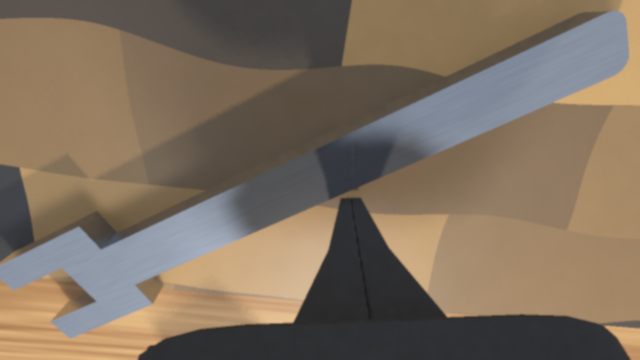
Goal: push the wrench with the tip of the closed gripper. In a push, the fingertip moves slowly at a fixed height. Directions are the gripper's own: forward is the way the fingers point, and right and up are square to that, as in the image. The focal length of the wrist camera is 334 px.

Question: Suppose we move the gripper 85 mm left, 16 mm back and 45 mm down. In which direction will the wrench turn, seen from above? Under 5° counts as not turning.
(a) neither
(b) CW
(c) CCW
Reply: a

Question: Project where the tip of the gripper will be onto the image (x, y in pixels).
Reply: (128, 321)

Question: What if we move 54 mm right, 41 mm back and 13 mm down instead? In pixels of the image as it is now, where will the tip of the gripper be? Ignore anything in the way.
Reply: (564, 348)
